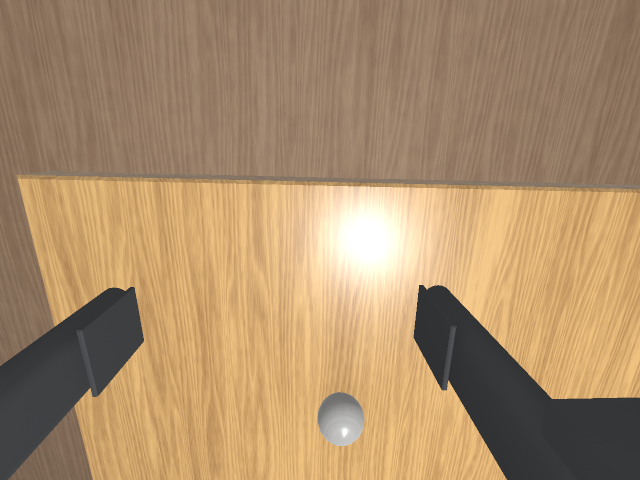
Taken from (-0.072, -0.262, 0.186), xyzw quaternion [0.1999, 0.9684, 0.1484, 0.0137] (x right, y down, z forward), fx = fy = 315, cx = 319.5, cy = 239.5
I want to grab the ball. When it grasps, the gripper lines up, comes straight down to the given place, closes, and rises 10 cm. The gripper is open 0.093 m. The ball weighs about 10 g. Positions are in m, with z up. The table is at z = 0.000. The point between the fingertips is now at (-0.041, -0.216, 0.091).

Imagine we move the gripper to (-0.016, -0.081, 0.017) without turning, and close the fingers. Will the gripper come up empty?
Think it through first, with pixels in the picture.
Open fingertips: (272, 430) and (407, 427)
Their height above the table: 0.017 m
Way in: clear.
The fingers overlap it by 0.015 m from their tips.
Width at the pads: 0.031 m
Once gripped, the pads press on it about 10° from head-on.
Weight: about 10 g
Center of mass: (340, 418), 0.006 m horizontally from the middle of where it's gripped
The pads can hold that.
Answer: No.

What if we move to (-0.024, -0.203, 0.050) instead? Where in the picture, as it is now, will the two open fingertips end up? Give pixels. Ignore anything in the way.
(168, 304) and (363, 302)

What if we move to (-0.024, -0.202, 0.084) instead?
(132, 348) and (380, 345)

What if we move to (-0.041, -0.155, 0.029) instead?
(253, 344) and (413, 341)

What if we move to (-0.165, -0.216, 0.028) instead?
(426, 156) and (610, 157)

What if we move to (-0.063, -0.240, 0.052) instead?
(200, 201) and (418, 202)

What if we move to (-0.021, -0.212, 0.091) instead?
(94, 343) and (365, 339)
